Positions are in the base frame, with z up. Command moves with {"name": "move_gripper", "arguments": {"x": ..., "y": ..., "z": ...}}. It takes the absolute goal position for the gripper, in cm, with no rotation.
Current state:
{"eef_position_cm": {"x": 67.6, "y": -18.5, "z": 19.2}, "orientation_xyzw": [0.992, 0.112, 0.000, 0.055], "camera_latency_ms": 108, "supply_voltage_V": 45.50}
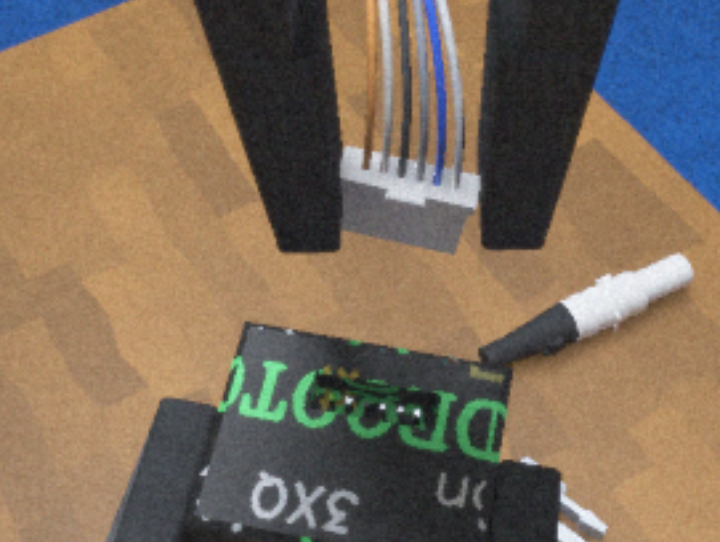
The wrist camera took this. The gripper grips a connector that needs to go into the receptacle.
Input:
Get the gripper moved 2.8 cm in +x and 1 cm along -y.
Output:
{"name": "move_gripper", "arguments": {"x": 70.4, "y": -19.5, "z": 19.2}}
